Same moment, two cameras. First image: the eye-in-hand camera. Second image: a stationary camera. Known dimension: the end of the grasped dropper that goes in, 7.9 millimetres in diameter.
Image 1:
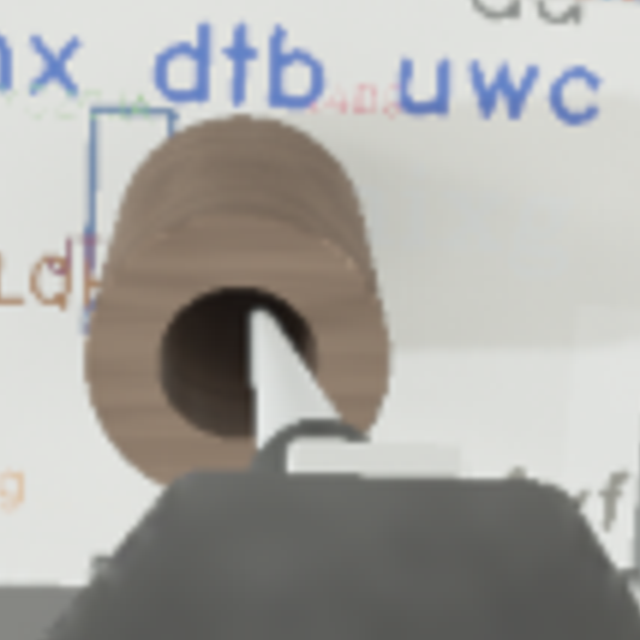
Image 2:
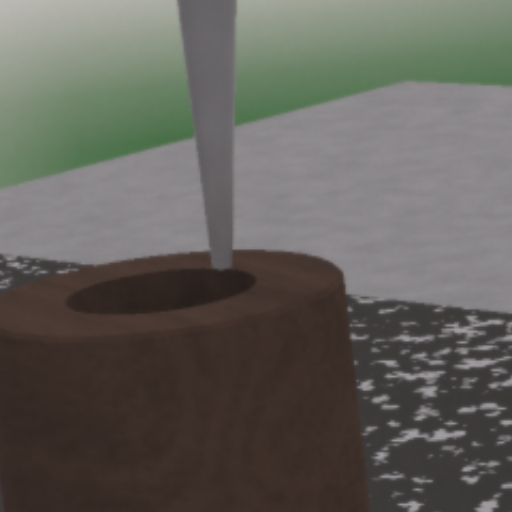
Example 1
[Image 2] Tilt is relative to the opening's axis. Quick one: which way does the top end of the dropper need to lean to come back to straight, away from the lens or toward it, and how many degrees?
Away from the lens, 3°
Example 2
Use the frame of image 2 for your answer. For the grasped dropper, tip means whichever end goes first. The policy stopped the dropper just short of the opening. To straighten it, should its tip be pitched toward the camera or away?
Its tip should be pitched toward the camera.
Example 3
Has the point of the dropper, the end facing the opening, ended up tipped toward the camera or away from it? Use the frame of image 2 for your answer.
Away from it
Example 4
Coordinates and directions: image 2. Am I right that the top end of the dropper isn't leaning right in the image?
No
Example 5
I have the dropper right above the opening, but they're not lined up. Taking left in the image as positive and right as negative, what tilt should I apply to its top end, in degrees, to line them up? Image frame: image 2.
3°
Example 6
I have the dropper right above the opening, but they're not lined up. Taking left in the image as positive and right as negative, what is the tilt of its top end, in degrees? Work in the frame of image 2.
-3°
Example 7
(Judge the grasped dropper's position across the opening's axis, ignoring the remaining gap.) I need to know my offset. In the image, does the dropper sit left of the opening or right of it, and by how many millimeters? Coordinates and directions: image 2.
Right of it, 4.9 mm
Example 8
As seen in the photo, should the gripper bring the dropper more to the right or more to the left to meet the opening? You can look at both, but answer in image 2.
It should bring it more to the left.
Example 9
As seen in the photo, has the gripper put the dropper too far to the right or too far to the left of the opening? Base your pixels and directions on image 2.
It has put it too far to the right.
